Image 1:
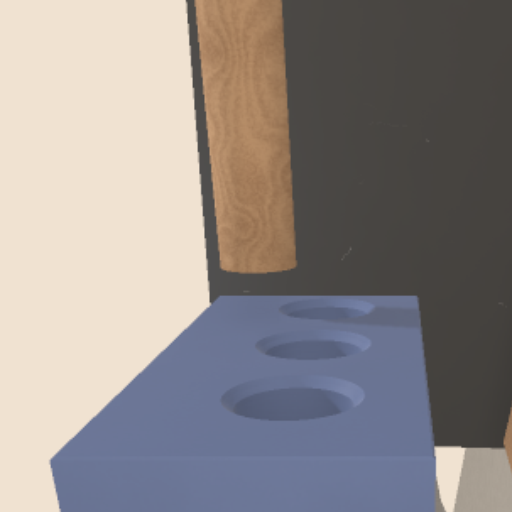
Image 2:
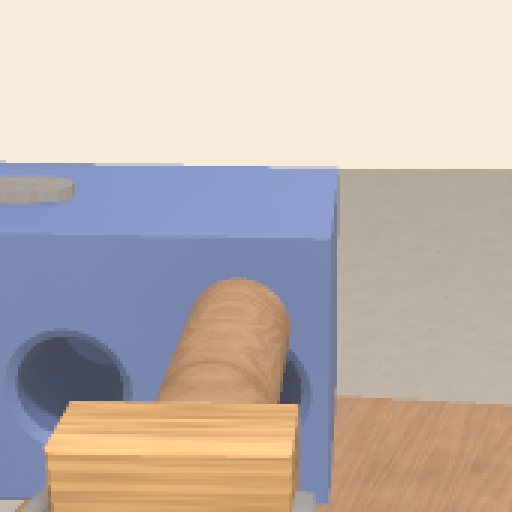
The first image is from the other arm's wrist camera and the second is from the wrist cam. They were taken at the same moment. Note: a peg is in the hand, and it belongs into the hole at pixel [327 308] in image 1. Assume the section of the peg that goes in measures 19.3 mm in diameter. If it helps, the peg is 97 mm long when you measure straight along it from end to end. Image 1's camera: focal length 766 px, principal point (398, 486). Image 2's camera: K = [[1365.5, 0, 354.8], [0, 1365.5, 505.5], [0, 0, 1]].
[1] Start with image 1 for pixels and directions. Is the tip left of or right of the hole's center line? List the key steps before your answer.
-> Tip at (258, 266), hole at (327, 308)
Gap along the axis ≈ 10.9 mm
Pushed straight in, it lands at (262, 308)
Its miss has a component of 65.1 px left
Scale that way ≈ 3.79 px/mm
Offset = 65.1 / 3.79 = 17.2 mm
=> Left
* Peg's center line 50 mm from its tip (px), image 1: (242, 44)
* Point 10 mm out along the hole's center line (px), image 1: (325, 269)
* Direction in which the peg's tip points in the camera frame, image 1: [0.00, 0.90, 0.43]
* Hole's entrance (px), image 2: (247, 394)
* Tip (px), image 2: (239, 328)
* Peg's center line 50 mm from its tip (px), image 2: (211, 425)
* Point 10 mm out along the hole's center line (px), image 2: (243, 412)
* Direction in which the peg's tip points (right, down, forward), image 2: [0.01, -0.42, 0.91]
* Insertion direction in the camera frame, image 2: [0.01, -0.42, 0.91]
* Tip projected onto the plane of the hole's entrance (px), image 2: (244, 311)
